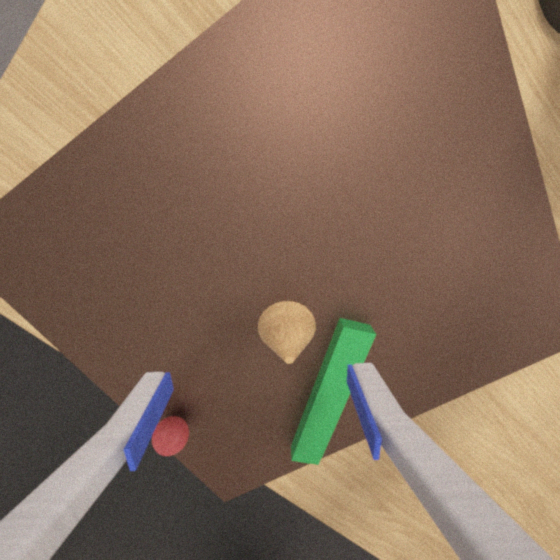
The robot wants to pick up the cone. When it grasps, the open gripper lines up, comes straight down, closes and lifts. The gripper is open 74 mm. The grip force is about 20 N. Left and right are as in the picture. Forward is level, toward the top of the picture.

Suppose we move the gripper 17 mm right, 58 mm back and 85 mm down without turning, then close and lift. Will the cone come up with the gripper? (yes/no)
no
